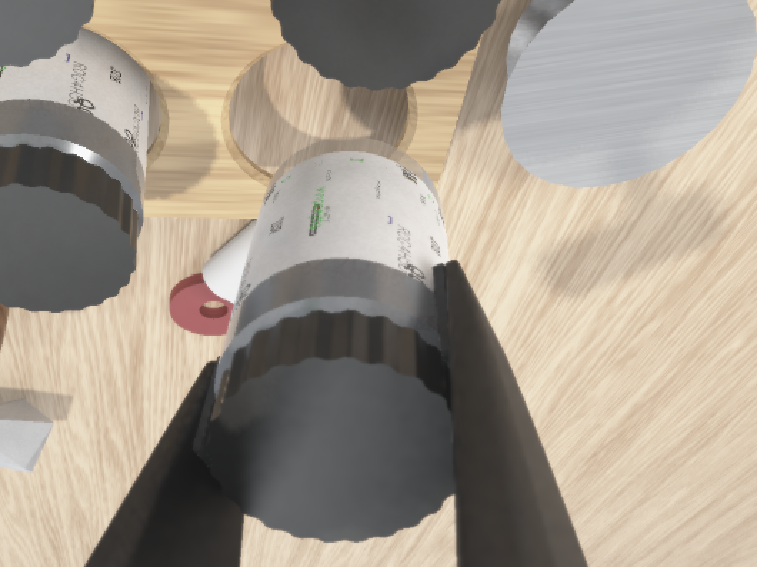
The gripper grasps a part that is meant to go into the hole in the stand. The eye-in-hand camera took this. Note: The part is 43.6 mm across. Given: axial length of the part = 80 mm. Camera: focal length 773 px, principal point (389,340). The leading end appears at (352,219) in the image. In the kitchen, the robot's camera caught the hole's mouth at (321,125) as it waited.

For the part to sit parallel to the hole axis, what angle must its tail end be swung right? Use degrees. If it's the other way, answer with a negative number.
6.5
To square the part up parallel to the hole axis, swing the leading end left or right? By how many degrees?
Left, 6.5 deg
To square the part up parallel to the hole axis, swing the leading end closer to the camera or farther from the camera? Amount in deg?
Closer, 18.2 deg
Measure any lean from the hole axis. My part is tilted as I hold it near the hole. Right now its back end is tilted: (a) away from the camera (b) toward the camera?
b
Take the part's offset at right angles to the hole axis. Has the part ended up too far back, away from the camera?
No
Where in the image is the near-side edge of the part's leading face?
(343,141)
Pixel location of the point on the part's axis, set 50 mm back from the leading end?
(344,344)
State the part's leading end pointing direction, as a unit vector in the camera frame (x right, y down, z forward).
[-0.01, -0.60, 0.80]
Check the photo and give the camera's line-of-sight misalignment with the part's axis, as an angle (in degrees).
28.1 deg
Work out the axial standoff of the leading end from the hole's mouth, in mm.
41.6 mm
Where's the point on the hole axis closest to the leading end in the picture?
(337,233)
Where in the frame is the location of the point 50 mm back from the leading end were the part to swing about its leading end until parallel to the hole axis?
(382,393)
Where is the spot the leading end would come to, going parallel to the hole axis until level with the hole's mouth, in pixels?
(334,110)
